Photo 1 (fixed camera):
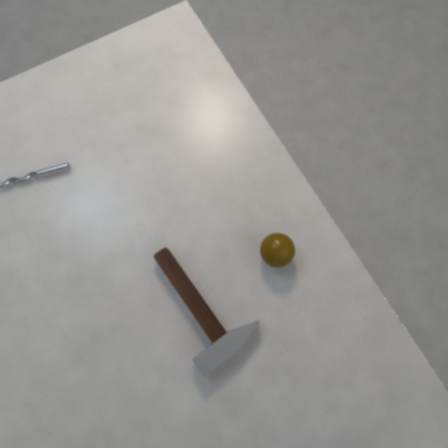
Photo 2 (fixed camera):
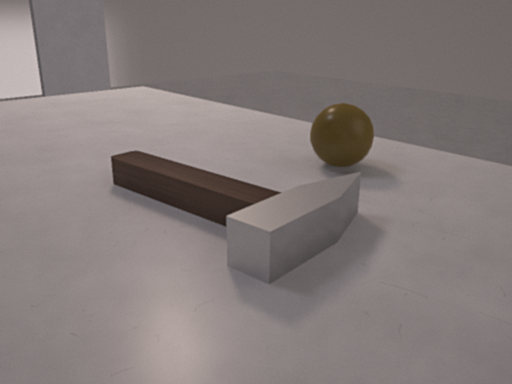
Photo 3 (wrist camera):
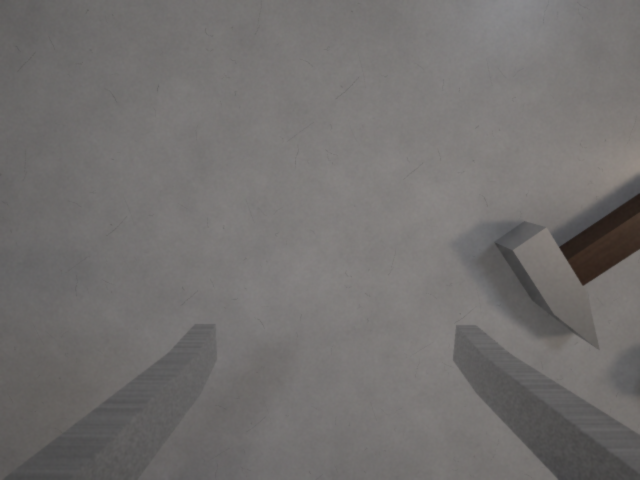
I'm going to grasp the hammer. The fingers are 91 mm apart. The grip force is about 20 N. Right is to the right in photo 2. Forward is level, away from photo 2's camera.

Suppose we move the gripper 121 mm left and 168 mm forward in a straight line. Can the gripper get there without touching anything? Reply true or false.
true
